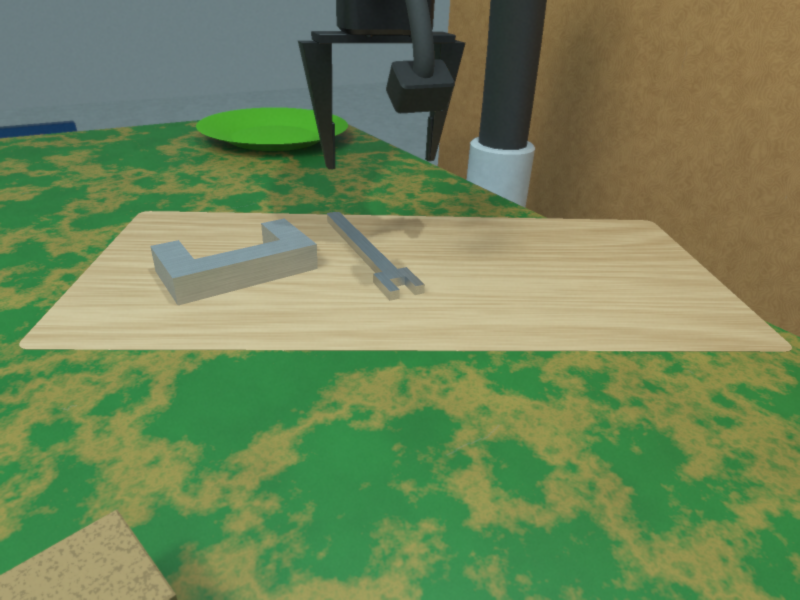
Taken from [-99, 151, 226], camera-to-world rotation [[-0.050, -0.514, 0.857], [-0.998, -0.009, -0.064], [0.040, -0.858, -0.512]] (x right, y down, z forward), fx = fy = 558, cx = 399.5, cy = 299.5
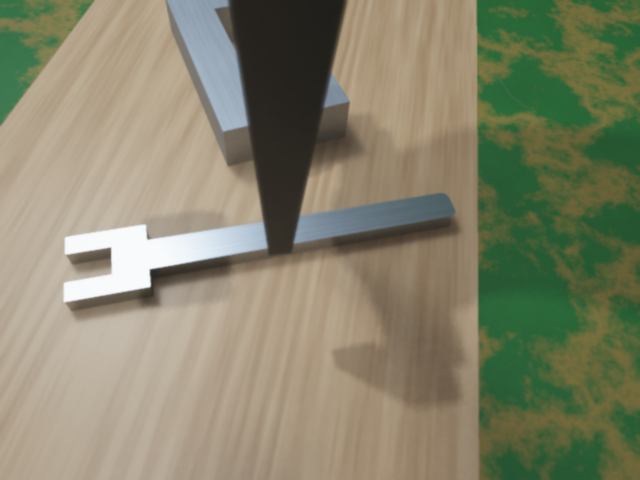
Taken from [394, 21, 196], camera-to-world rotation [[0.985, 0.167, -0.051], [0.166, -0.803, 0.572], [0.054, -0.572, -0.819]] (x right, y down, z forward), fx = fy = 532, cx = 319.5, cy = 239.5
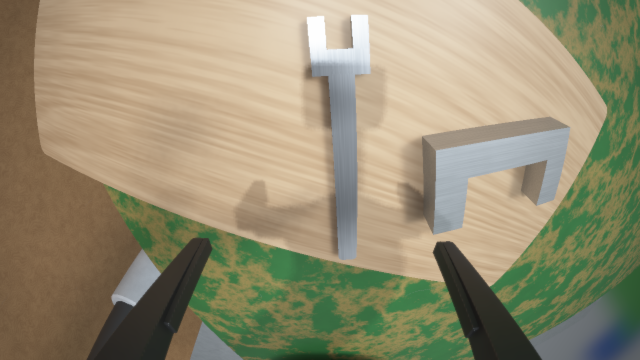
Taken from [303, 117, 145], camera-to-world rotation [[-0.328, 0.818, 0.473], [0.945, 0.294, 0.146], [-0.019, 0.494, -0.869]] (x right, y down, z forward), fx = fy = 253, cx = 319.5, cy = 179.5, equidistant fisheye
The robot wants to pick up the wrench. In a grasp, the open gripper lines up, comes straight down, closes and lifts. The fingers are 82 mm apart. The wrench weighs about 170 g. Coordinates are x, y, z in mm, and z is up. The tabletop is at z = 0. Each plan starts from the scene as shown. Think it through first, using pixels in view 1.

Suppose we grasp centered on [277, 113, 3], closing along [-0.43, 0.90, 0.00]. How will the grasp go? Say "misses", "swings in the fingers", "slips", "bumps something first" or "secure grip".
Open fingertips: [365, 310] and [456, 287]
Their height above the table: 3 mm
Way in: clear.
Between the pads: nothing. They close 5 mm to the side of it.
Answer: misses

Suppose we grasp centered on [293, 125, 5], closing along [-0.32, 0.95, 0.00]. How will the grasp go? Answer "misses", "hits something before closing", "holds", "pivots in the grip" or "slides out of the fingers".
Open fingertips: [347, 293] and [442, 278]
Their height above the table: 5 mm
Way in: clear.
The fingers overlap it by 4 mm from their tips.
Width at the pads: 30 mm
Once gripped, the pads press on it head-on.
Weight: about 170 g
Center of mass: [368, 253], 65 mm horizontally from the middle of where it's gripped
The pads can hold that.
Answer: holds

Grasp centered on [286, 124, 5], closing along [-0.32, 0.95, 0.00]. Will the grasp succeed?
Open fingertips: [349, 298] and [445, 282]
Their height above the table: 5 mm
Way in: clear.
The fingers overlap it by 4 mm from their tips.
Width at the pads: 30 mm
Once gripped, the pads press on it head-on.
Weight: about 170 g
Center of mass: [368, 253], 72 mm horizontally from the middle of where it's gripped
The pads can hold that.
Answer: Yes

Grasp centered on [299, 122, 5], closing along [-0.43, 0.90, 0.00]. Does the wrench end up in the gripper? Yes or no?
Open fingertips: [354, 292] and [443, 272]
Their height above the table: 5 mm
Way in: clear.
The fingers overlap it by 3 mm from their tips.
Width at the pads: 30 mm
Once gripped, the pads press on it head-on.
Weight: about 170 g
Center of mass: [368, 253], 60 mm horizontally from the middle of where it's gripped
The pads can hold that.
Answer: Yes

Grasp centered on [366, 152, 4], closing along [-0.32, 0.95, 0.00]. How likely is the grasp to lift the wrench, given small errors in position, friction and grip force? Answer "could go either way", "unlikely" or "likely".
Open fingertips: [320, 252] and [405, 241]
Their height above the table: 4 mm
Way in: clear.
The fingers overlap it by 4 mm from their tips.
Width at the pads: 13 mm
Once gripped, the pads press on it head-on.
Weight: about 170 g
Center of mass: [368, 253], 13 mm horizontally from the middle of where it's gripped
The pads can hold that.
Answer: likely

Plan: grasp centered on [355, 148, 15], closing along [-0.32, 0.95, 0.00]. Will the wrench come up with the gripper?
Open fingertips: [323, 247] and [410, 235]
Their height above the table: 15 mm
Way in: clear.
Between the pads: nothing. They close 7 mm short of it.
Answer: No
